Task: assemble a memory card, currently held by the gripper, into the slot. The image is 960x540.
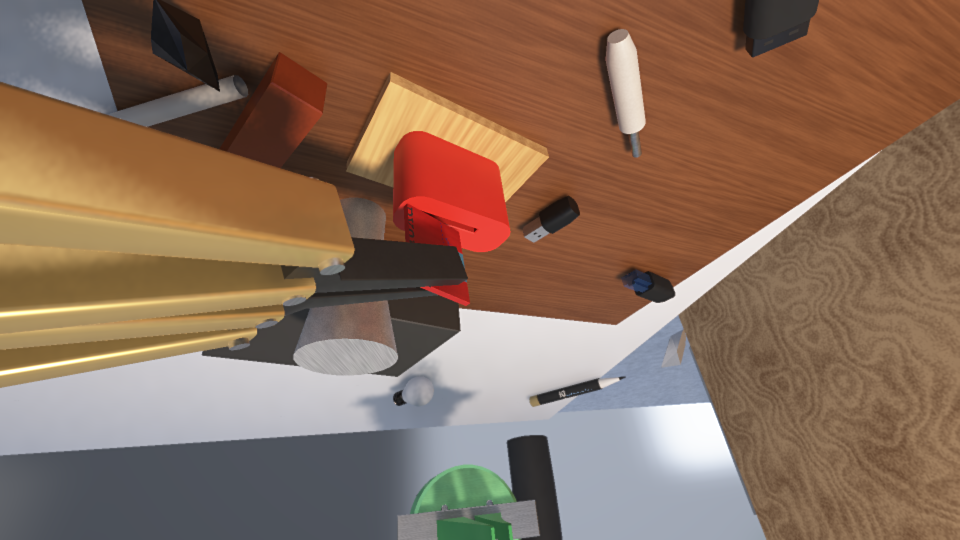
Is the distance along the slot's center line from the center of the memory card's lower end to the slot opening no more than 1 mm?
Yes
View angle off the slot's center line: 51°
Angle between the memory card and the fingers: 67°
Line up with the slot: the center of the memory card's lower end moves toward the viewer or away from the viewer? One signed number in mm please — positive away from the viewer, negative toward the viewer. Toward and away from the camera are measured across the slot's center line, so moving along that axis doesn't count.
+3
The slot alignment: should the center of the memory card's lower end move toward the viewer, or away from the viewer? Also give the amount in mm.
3 mm away
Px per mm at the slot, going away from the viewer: 1.7
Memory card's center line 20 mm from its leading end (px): (437, 263)
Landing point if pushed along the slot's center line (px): (432, 218)
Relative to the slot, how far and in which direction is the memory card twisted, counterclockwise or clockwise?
It's twisted 13° clockwise.
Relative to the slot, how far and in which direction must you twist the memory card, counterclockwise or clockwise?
Twist it 13° counterclockwise.
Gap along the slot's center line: 1 mm
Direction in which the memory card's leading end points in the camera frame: [-0.14, -0.79, 0.59]
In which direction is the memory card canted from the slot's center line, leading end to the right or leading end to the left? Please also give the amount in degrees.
2° left
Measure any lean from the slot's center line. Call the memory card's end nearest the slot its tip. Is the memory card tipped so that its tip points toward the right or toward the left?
Its tip points toward the left.
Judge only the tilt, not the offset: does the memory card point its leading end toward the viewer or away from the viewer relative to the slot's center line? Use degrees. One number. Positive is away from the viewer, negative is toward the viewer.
+5
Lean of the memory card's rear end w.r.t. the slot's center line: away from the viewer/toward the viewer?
Toward
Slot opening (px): (447, 222)
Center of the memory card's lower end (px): (432, 219)
